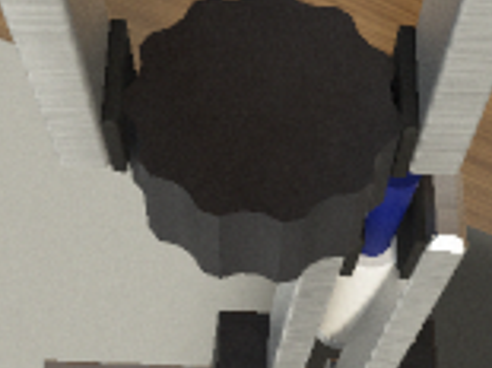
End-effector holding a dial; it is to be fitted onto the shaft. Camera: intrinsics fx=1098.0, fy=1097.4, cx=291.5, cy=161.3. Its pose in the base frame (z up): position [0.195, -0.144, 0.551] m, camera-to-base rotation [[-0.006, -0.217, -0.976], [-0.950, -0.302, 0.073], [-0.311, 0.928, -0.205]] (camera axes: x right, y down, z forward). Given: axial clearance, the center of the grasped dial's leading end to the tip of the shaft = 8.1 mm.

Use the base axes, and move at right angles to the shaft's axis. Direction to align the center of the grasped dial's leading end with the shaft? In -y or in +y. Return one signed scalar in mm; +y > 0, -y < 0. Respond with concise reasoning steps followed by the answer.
Move right ≈ 18.9 mm, along [-0.01, -0.99, -0.11]
Move away from the camera ≈ 7.4 mm, along [-0.13, 0.11, -0.99]
y: 18.9 × -0.99 + 7.4 × 0.11 = -17.9 mm
So: -17.9
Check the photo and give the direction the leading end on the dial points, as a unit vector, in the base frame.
[-0.95, -0.05, 0.31]
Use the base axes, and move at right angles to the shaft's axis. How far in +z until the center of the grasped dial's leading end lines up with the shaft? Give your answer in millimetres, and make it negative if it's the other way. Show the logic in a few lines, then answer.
Move right ≈ 18.9 mm, along [-0.01, -0.99, -0.11]
Move away from the camera ≈ 7.4 mm, along [-0.13, 0.11, -0.99]
z: 18.9 × -0.11 + 7.4 × -0.99 = -9.4 mm
So: -9.4
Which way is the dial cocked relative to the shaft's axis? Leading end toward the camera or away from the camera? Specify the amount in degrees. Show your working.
Leading end at [260, 167]
10 mm back along its center line: [262, 128]
If it were straight, that would be at [260, 142]
The difference has a component of 13.7 px away from the camera
At about 7.32 px/mm, that's 13.7 / 7.32 = 1.9 mm
Its back end leans asin(1.9 / 10) = 11° that way, so its leading end points toward the camera
So: toward, 11°
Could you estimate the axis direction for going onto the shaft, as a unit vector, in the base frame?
[-0.99, 0.00, 0.13]
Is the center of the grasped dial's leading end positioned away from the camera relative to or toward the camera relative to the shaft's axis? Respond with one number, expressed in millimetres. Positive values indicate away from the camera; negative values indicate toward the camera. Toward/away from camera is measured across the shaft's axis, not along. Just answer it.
-7.4
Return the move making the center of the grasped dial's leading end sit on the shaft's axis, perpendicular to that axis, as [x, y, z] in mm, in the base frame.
[-1.2, -18.0, -9.4]
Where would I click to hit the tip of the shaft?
[398, 165]
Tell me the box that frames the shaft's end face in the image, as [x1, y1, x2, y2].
[374, 142, 423, 188]
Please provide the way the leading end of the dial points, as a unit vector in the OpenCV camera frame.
[-0.04, 0.51, 0.86]
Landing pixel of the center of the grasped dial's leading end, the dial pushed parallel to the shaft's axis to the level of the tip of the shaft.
[260, 186]
